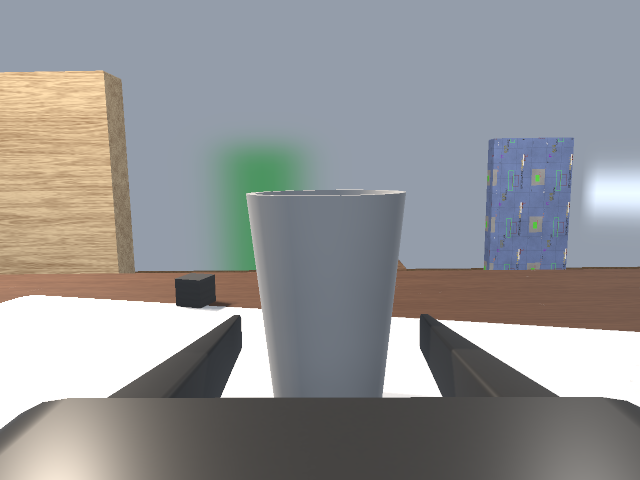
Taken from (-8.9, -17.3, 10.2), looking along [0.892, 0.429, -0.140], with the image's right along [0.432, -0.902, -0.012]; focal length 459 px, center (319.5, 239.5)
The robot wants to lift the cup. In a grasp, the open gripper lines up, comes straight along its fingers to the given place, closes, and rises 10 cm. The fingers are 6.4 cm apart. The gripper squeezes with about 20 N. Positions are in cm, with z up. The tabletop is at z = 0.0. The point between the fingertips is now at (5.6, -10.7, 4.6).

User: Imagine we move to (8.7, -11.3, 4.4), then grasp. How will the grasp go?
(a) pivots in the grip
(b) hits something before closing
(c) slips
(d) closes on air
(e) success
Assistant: b

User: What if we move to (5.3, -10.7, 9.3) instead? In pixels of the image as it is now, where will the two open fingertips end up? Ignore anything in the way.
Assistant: (232, 202) and (420, 199)

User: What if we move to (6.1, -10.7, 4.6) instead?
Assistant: (249, 327) and (422, 326)

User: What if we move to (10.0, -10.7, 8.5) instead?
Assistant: (297, 213) and (445, 212)

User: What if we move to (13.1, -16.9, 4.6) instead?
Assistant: (453, 298) and (597, 297)

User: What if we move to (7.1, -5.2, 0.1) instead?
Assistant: (165, 400) and (305, 399)

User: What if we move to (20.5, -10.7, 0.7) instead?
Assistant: (375, 317) and (472, 317)

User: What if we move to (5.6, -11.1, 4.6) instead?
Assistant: (250, 332) and (429, 331)

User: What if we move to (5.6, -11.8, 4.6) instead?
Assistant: (267, 335) and (450, 334)
